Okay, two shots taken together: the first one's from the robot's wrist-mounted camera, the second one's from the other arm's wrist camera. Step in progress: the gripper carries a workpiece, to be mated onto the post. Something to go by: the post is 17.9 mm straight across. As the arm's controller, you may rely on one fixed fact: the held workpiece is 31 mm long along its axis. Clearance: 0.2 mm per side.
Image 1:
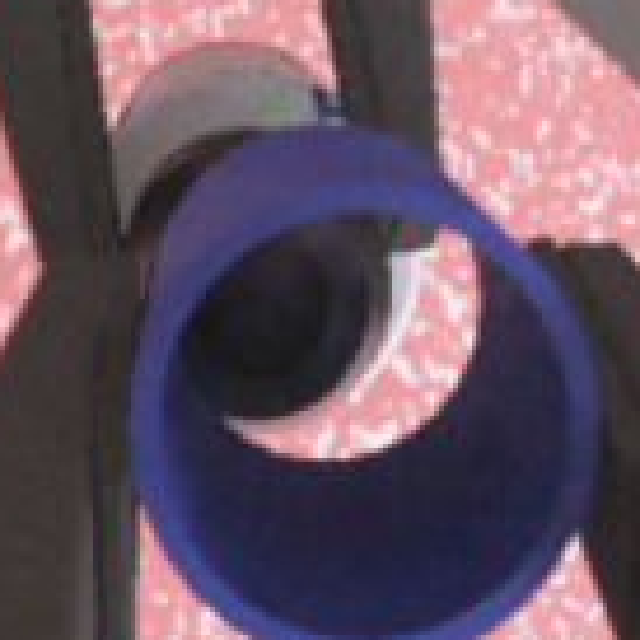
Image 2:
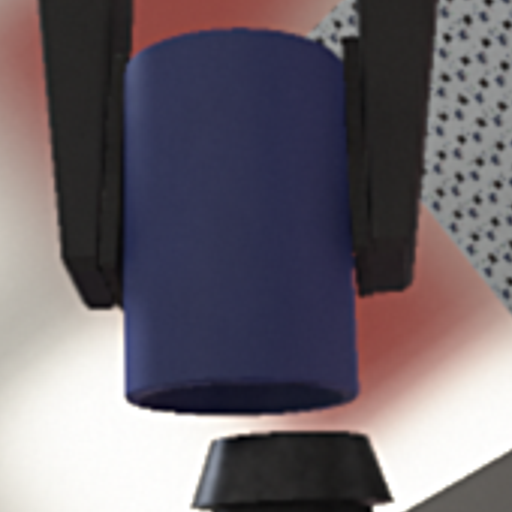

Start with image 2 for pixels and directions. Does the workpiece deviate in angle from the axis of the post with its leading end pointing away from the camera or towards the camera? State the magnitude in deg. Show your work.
Leading end at (241, 400)
30 mm back along its center line: (234, 85)
If it were straight, that would be at (231, 84)
The difference has a component of 1.6 px away from the camera
At about 3.96 px/mm, that's 1.6 / 3.96 = 0.4 mm
Its back end leans asin(0.4 / 30) = 1° that way, so its leading end points towards the camera
Final answer: 1° towards
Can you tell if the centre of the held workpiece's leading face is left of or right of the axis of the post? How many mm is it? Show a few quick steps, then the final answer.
Leading end at (241, 400), post at (289, 439)
Gap along the axis ≈ 3.5 mm
Pushed straight on, it lands at (242, 440)
Its miss has a component of 46.5 px left
Scale that way ≈ 11.43 px/mm
Offset = 46.5 / 11.43 = 4.1 mm
Final answer: 4.1 mm left
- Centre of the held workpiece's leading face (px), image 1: (325, 299)
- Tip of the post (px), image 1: (256, 304)
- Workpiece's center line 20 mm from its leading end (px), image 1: (348, 370)
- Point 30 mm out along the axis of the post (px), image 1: (276, 409)
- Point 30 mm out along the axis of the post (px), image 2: (275, 118)
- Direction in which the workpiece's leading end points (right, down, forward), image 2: [0.02, 0.96, -0.30]
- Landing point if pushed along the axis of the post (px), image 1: (321, 290)
